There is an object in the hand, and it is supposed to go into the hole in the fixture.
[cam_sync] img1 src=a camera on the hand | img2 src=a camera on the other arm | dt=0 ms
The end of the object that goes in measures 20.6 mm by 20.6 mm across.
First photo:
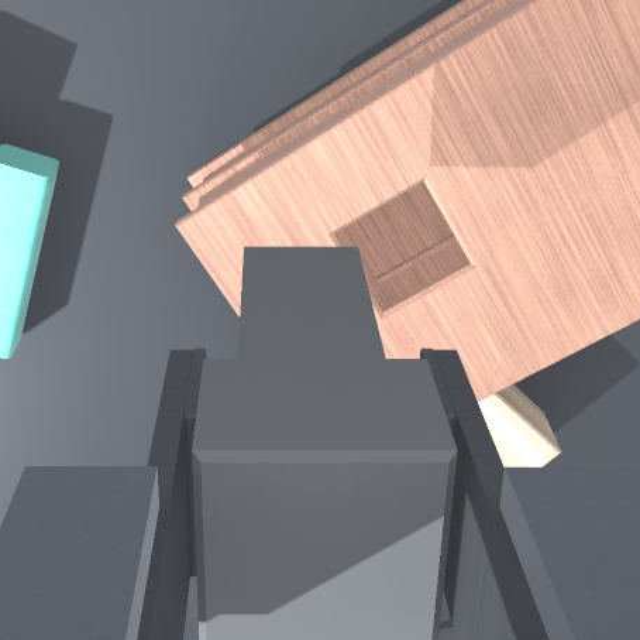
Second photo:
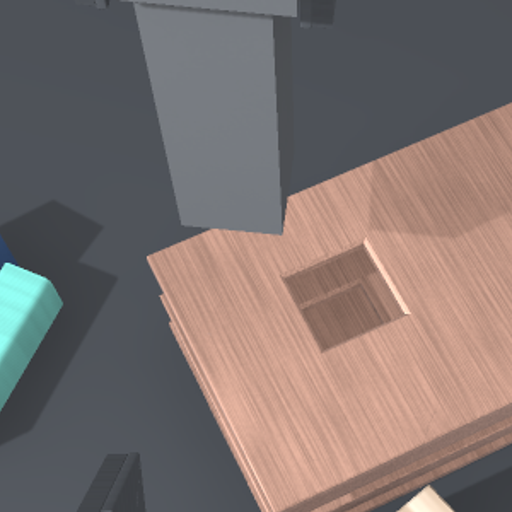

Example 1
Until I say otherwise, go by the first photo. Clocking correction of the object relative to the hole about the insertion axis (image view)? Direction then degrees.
CCW 32 deg
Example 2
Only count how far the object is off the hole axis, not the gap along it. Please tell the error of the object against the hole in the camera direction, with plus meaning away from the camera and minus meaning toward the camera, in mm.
-7.3 mm
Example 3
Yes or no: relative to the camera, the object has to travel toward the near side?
No
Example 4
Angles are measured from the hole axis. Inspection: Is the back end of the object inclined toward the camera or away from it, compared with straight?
The back end is inclined 2° toward the camera.
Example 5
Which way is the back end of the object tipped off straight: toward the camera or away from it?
The back end is tipped toward the camera.
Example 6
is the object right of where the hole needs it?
no
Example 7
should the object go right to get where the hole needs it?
yes
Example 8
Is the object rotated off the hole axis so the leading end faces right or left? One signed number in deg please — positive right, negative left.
-1
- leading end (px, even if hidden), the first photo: [299, 297]
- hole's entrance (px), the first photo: [403, 250]
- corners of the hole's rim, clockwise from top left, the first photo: [334, 235], [424, 182], [471, 265], [383, 314]
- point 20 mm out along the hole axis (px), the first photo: [414, 287]
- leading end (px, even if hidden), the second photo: [239, 192]
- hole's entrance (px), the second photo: [344, 293]
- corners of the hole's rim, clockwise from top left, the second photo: [284, 275], [364, 241], [405, 312], [323, 348]
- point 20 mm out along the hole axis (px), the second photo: [346, 246]
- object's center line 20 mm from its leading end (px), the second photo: [231, 122]
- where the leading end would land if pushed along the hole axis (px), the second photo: [251, 274]
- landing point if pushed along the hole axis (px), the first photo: [297, 237]
